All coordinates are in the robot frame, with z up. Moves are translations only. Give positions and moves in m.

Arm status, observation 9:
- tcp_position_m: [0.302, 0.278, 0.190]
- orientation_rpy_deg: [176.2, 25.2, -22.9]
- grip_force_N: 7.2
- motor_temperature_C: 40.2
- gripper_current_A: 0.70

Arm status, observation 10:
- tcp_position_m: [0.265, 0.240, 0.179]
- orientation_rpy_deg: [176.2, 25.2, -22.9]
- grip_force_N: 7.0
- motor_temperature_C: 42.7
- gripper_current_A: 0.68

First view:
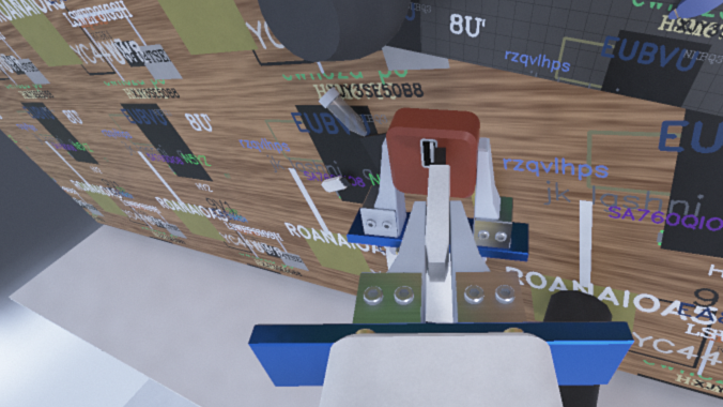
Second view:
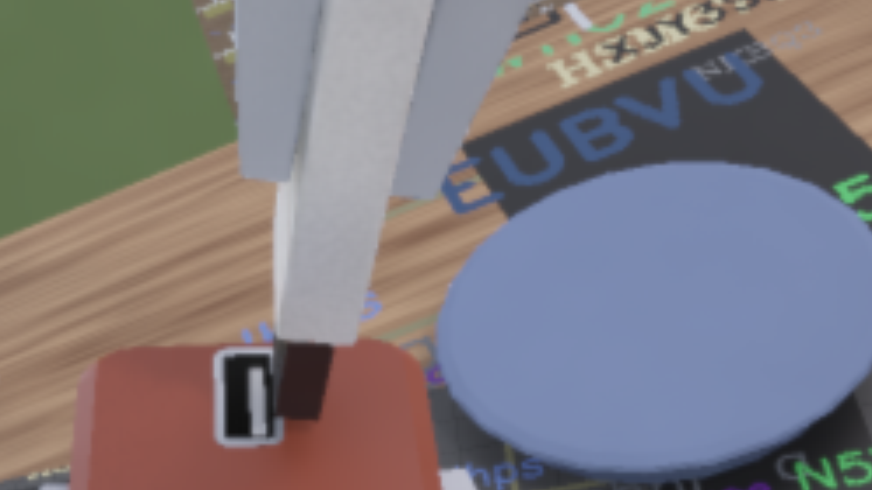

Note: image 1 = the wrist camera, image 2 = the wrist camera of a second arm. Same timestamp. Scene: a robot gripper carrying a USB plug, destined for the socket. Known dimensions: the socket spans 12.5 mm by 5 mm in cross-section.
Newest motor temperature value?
42.7 C
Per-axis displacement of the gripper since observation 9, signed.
[-0.037, -0.038, -0.011]
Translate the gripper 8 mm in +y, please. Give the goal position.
[0.265, 0.248, 0.179]
